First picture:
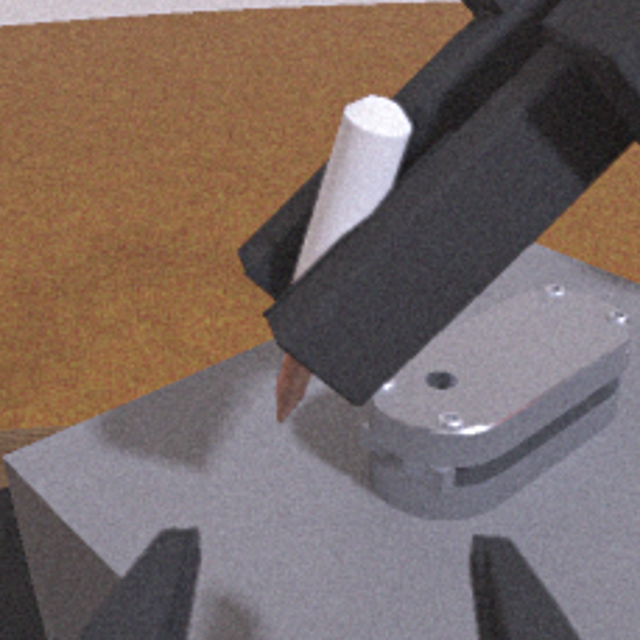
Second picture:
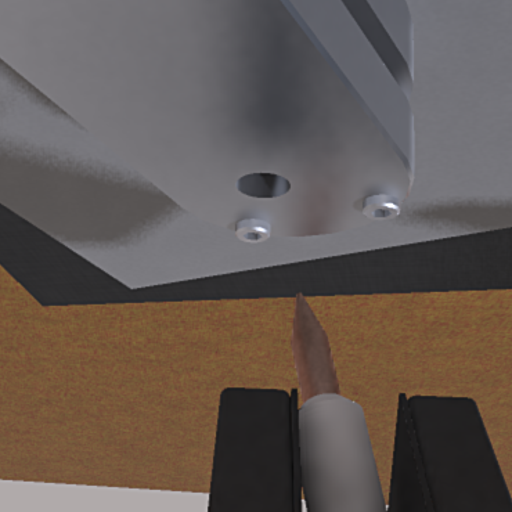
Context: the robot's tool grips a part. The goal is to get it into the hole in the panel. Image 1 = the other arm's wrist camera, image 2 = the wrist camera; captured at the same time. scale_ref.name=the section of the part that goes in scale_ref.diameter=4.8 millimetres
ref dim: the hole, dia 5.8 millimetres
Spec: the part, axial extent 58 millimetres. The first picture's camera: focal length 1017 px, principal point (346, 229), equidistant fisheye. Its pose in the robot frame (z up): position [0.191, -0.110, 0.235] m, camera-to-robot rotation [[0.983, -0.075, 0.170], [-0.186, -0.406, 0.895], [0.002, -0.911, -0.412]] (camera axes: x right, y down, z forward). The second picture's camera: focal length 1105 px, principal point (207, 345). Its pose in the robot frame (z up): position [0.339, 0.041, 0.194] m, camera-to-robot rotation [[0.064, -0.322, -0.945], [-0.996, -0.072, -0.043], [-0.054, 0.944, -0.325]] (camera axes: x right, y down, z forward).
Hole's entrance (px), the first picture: (440, 380)
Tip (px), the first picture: (279, 422)
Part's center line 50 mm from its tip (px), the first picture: (365, 156)
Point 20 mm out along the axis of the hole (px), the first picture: (446, 277)
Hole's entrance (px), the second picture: (263, 185)
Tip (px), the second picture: (299, 294)
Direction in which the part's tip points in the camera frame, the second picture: [-0.13, -0.84, 0.53]
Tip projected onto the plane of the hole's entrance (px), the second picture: (299, 292)
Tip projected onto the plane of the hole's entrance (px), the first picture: (279, 424)

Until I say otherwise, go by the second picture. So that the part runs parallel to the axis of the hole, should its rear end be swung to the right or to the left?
Left

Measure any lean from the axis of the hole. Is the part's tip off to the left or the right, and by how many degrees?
The left, 11°

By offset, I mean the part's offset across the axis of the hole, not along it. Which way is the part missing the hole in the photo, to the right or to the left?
It's missing it to the right.

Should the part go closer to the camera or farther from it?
Closer

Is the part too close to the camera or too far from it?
Too far

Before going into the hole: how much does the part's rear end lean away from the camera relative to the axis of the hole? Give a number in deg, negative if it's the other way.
-13

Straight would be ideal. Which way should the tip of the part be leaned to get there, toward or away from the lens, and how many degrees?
Toward the lens, 13°

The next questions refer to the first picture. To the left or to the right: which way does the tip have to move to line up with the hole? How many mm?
Right, 26.7 mm

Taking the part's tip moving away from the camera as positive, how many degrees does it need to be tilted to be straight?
-7°

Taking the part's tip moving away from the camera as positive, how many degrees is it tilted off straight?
7°
